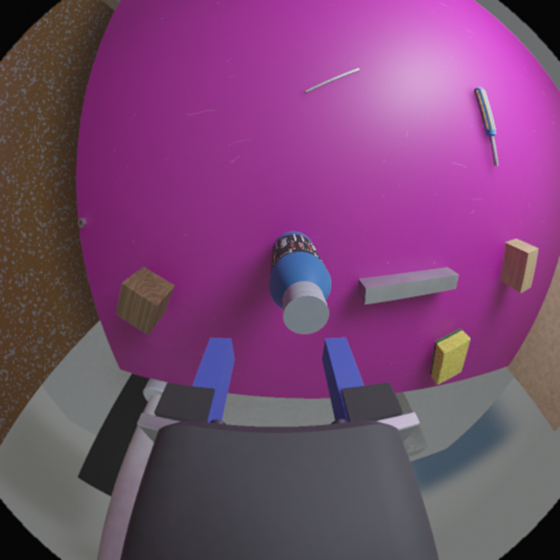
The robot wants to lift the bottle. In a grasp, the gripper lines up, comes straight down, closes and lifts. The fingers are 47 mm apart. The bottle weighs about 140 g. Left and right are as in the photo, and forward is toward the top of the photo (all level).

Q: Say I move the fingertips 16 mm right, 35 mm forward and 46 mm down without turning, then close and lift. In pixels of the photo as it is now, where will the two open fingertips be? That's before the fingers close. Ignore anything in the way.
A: [266, 255] and [339, 255]

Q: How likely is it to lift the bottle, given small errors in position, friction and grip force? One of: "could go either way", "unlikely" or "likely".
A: unlikely

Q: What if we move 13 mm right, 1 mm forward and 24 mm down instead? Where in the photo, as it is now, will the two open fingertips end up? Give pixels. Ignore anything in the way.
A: [259, 321] and [336, 320]

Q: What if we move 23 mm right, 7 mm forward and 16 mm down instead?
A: [276, 321] and [357, 319]
